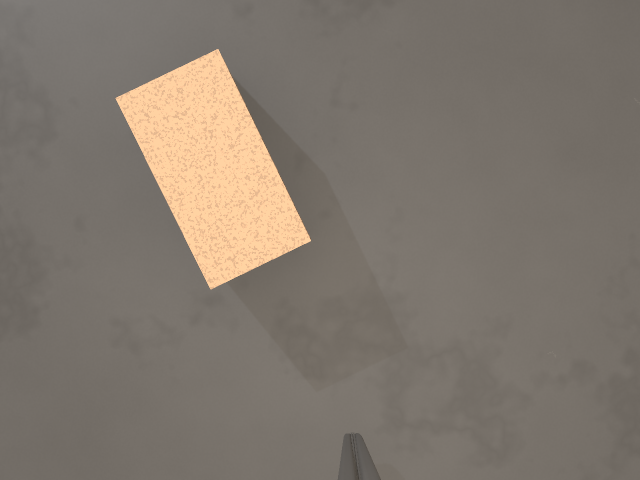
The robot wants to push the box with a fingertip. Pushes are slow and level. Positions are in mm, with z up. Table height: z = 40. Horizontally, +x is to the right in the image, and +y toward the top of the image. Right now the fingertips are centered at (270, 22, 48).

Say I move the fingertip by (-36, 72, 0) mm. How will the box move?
It slides along with almost no turn.

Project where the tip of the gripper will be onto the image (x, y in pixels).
(254, 241)

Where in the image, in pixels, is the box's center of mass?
(221, 174)

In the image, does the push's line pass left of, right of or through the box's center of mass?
Through it
